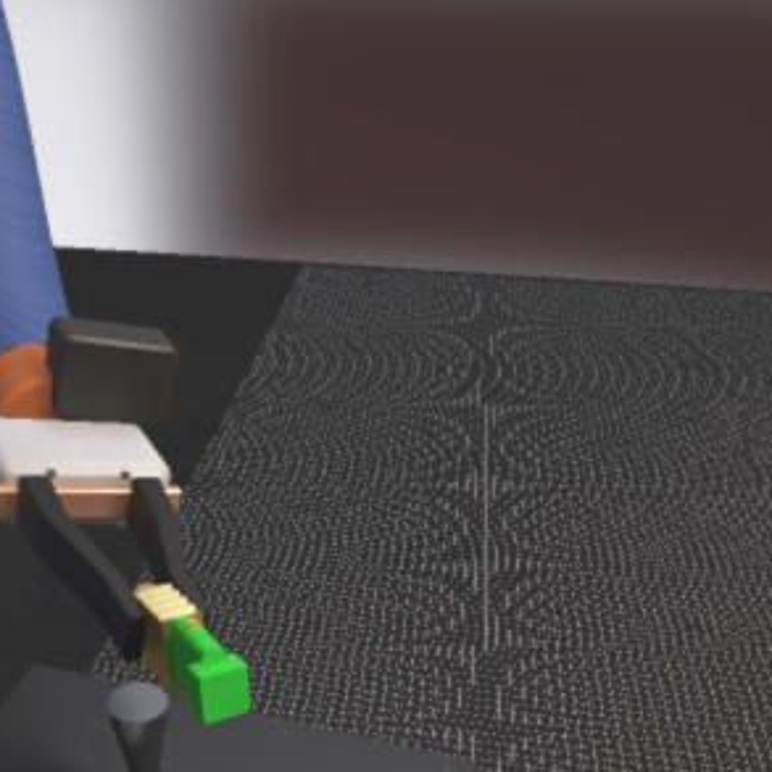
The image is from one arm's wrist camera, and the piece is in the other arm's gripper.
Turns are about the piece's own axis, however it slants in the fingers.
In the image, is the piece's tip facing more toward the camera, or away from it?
toward
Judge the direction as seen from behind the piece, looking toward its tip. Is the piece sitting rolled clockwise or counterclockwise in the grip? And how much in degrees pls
11° clockwise
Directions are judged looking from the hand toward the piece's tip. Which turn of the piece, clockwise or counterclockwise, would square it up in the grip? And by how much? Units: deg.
11° counterclockwise
